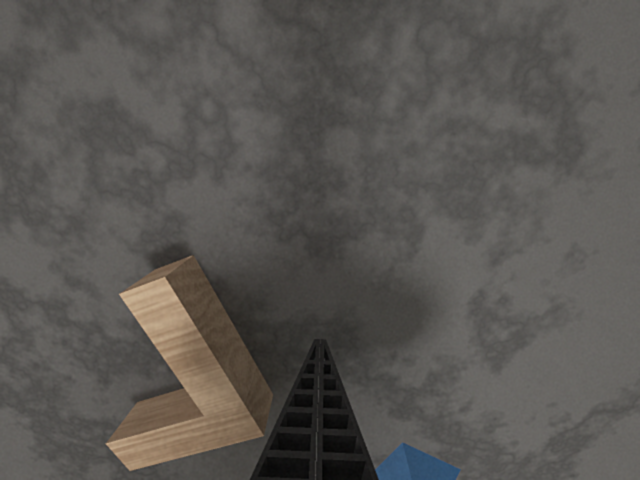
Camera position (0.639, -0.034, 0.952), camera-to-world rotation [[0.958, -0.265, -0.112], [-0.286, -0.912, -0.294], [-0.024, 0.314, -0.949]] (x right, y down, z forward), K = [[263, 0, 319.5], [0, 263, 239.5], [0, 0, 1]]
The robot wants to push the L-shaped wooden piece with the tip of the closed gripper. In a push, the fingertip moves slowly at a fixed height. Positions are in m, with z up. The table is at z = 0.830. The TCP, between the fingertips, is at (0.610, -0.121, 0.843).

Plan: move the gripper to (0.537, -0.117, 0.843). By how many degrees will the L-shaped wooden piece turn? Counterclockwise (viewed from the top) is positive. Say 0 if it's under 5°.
8

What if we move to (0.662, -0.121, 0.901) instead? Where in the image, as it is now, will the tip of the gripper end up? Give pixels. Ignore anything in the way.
(496, 450)

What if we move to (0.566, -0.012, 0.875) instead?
(58, 153)

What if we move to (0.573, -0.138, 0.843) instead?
(262, 384)
